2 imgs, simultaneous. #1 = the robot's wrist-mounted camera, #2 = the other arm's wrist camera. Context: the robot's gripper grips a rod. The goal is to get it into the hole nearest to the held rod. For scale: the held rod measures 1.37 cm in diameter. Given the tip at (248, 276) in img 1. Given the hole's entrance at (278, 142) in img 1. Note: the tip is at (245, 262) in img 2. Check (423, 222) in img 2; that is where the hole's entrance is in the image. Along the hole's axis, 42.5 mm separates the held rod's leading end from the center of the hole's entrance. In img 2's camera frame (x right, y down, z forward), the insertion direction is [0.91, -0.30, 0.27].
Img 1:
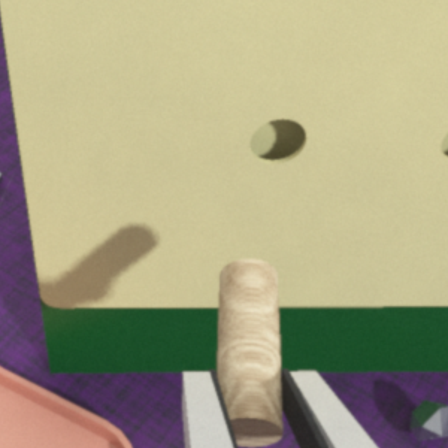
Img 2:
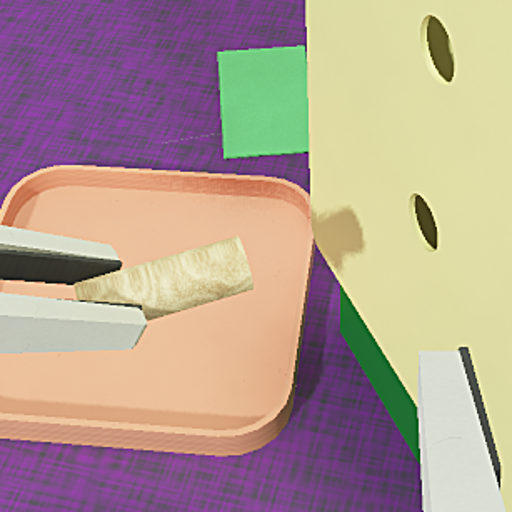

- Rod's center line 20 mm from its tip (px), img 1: (248, 347)
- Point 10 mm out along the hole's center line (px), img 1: (283, 166)
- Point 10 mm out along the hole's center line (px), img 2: (386, 235)
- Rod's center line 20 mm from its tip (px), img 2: (166, 286)
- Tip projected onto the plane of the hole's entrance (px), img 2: (399, 211)
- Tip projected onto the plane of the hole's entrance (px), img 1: (230, 162)
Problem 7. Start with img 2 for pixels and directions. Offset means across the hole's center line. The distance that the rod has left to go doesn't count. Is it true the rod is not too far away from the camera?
No
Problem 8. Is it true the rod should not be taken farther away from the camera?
Yes
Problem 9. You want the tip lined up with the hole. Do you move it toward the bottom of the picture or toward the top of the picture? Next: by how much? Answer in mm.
4.6 mm down
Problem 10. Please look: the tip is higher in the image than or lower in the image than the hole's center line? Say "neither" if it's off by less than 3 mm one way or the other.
Higher
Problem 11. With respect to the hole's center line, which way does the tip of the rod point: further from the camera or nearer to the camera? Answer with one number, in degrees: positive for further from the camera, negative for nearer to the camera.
-7
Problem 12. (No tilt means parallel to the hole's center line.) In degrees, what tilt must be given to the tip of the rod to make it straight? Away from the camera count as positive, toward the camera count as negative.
+7°
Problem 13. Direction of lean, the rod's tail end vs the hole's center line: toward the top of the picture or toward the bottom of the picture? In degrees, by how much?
2 deg up
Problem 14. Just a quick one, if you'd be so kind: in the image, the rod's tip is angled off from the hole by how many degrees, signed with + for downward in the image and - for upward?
+2°
